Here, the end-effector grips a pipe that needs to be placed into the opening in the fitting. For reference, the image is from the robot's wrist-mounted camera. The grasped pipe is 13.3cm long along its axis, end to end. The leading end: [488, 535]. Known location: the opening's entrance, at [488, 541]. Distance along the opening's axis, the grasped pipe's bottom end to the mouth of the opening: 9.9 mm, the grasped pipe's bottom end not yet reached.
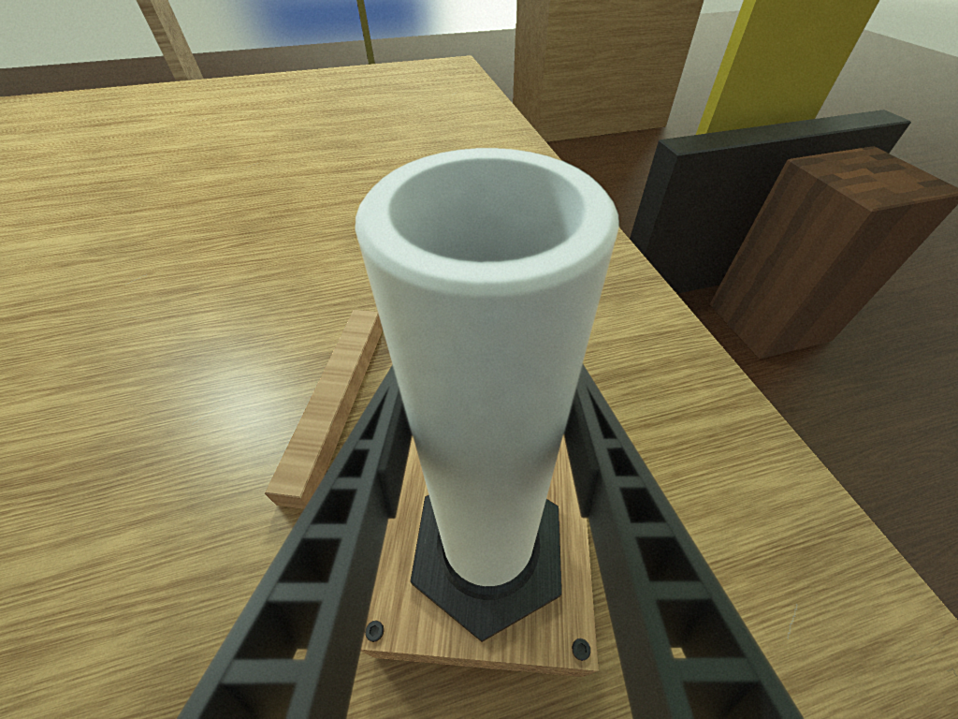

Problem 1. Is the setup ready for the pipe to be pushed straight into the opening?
Yes. It's lined up and straight, so guide it straight in.

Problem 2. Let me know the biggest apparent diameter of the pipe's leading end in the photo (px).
95

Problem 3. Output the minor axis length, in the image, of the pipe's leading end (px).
90

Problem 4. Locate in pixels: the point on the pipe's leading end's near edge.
[488, 586]

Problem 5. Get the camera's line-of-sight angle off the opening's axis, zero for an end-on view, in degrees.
17

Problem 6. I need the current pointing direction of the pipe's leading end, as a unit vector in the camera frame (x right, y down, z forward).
[0.00, 0.65, 0.76]

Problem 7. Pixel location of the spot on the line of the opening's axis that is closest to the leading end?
[488, 533]

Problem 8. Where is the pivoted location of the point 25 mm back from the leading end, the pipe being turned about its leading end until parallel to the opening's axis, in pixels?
[488, 510]

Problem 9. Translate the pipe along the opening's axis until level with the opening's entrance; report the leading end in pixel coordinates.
[488, 543]
